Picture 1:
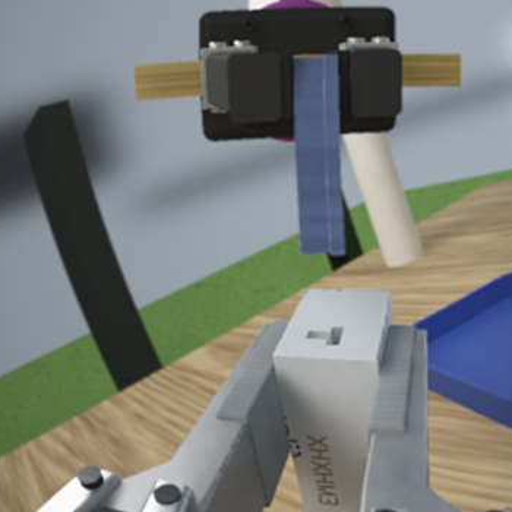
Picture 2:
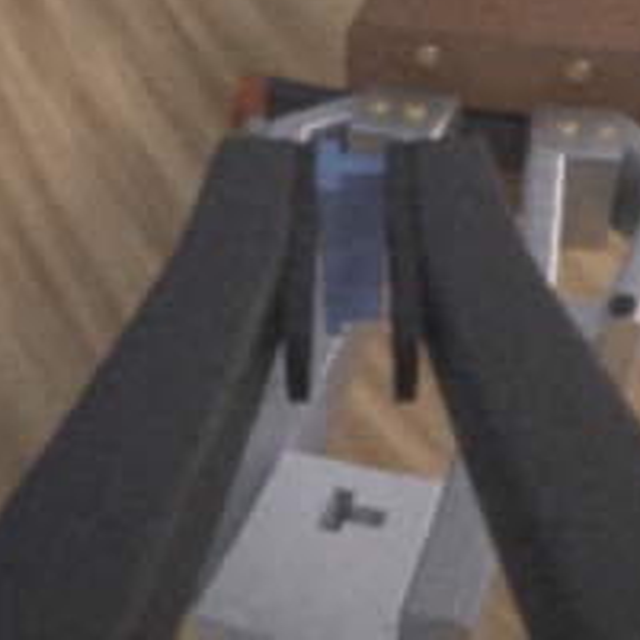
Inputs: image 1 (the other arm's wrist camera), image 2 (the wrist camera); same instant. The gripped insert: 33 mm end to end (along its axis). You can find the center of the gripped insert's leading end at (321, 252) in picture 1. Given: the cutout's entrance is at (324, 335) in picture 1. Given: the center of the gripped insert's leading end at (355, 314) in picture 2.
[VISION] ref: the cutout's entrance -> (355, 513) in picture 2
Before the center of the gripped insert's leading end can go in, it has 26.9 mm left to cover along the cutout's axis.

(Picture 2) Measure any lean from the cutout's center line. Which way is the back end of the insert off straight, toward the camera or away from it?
Toward the camera, by 11°.
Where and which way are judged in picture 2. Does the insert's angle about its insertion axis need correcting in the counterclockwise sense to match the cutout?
No.
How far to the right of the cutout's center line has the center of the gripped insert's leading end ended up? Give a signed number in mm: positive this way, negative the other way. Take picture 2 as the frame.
-1
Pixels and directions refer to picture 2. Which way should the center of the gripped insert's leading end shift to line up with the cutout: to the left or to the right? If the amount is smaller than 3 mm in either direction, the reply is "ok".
ok
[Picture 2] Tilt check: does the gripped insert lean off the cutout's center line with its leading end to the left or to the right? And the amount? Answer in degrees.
Right, 1 degree
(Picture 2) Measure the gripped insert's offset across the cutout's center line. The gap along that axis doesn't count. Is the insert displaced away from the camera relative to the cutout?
Yes
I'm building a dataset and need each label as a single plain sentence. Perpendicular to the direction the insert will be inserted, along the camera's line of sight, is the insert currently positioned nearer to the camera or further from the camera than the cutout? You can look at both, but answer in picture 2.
It is positioned further from the camera.
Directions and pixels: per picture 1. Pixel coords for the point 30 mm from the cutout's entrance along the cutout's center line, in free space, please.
(312, 206)
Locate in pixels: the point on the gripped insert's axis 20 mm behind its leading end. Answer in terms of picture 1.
(316, 136)
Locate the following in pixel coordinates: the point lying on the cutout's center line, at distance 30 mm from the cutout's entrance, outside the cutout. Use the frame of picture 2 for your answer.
(358, 395)
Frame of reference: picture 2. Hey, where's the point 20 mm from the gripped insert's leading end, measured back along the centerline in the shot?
(353, 231)
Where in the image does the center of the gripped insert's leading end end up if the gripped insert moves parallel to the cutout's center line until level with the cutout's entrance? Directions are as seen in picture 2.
(353, 424)
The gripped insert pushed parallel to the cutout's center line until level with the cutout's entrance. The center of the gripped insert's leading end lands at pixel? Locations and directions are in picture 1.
(334, 379)
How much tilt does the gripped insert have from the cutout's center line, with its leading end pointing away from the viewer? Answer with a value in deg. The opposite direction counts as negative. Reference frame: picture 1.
-11
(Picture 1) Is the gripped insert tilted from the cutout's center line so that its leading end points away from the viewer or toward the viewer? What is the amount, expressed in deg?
Toward, 11 degrees
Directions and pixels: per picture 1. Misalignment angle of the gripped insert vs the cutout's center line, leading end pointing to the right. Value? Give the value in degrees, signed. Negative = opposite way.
-1
